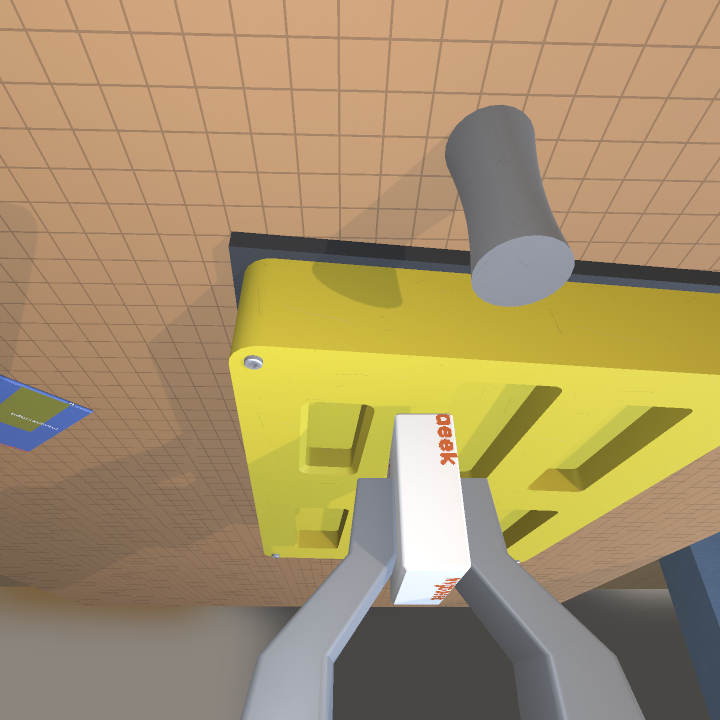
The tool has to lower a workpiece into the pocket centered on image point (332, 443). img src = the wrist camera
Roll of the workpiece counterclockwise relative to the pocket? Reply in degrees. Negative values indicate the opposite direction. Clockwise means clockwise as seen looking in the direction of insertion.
6.2
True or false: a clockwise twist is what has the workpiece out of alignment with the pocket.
False
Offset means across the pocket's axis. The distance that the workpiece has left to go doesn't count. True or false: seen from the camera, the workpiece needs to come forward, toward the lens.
False
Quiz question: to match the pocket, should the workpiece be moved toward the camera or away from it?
Away from it
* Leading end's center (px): (415, 449)
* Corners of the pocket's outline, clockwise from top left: (308, 405), (367, 408), (351, 473), (304, 471)
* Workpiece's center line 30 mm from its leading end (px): (423, 572)
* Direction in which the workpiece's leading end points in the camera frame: [0.00, -0.83, 0.56]
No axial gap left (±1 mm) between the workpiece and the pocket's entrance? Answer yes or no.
No
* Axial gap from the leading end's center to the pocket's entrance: 6.4 mm
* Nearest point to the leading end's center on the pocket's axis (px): (331, 464)
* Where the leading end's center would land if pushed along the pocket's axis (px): (413, 427)
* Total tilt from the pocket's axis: 0.0°
